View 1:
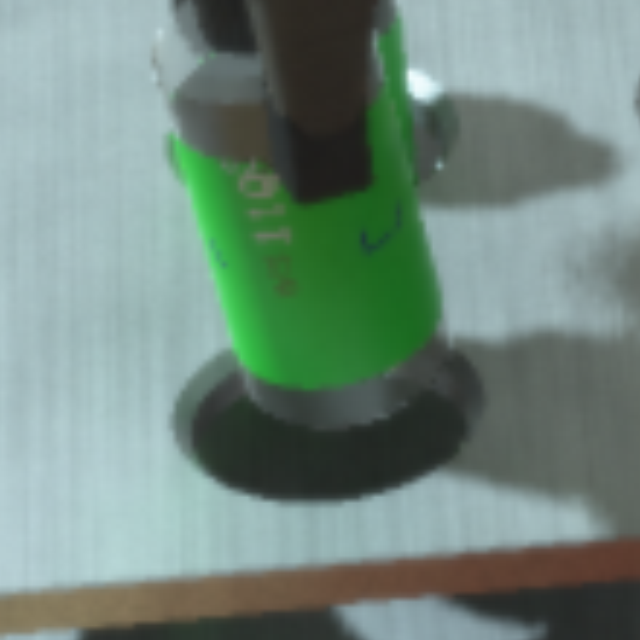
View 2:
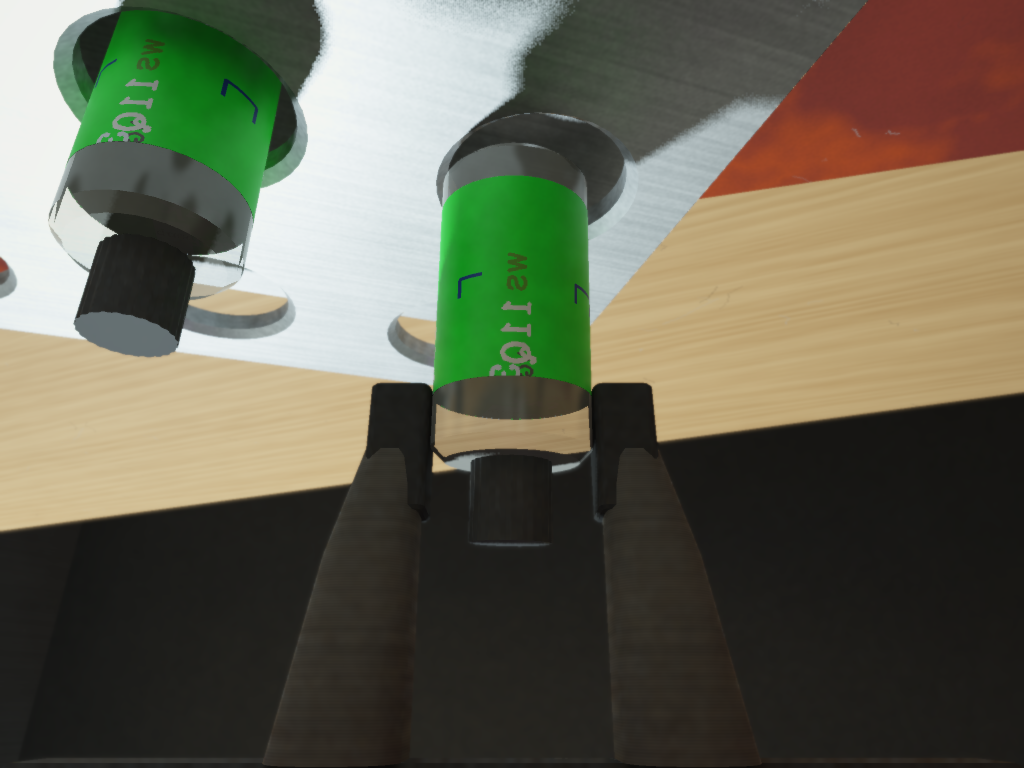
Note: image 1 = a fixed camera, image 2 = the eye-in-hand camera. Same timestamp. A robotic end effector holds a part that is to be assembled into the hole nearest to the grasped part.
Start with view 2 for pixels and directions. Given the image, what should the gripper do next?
Tilt the part's back end 8 degrees towards the camera, pivoting on its leading end. Move the part 3.8 mm right and 4.6 mm away from the camera. Then slide it straight in.
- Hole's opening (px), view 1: (328, 409)
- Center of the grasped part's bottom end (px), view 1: (352, 370)
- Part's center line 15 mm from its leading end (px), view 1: (324, 269)
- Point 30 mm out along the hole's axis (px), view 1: (305, 194)
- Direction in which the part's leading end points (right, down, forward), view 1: [0.18, 0.74, 0.64]
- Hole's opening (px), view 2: (536, 191)
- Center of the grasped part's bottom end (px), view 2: (515, 180)
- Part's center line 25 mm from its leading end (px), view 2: (513, 312)
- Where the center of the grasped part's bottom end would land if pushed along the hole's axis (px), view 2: (515, 173)
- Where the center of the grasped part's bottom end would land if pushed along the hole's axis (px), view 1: (353, 381)

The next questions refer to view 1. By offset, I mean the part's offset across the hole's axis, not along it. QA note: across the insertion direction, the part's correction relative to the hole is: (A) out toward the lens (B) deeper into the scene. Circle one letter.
A

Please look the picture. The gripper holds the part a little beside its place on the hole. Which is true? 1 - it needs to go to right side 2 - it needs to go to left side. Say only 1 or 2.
2

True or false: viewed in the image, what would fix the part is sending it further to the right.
False

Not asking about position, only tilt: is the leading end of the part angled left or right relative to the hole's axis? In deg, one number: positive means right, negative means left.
+8
